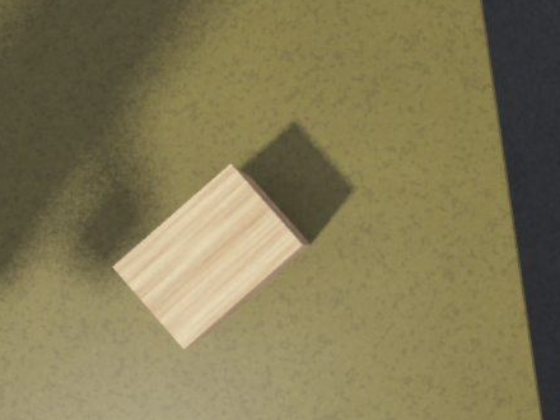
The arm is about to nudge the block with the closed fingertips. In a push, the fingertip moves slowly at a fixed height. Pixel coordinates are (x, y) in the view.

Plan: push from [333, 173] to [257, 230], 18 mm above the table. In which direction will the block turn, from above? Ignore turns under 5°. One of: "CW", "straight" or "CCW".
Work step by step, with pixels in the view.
In the view, it goes mostly left.
The center of mass is at [220, 254].
The push's line passes through the center of mass.
Pushing left, through the center of mass, slides it with almost no turn.
Answer: straight
